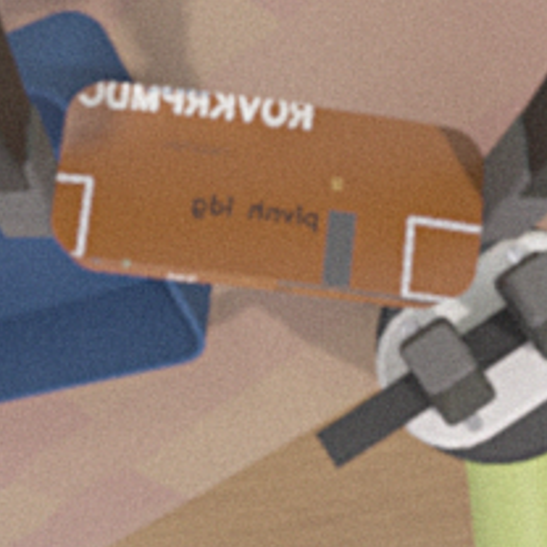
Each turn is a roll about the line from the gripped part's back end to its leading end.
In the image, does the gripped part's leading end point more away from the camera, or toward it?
Away
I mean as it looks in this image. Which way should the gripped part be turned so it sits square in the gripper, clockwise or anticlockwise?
Anticlockwise
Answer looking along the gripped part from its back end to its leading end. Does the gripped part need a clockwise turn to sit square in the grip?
No
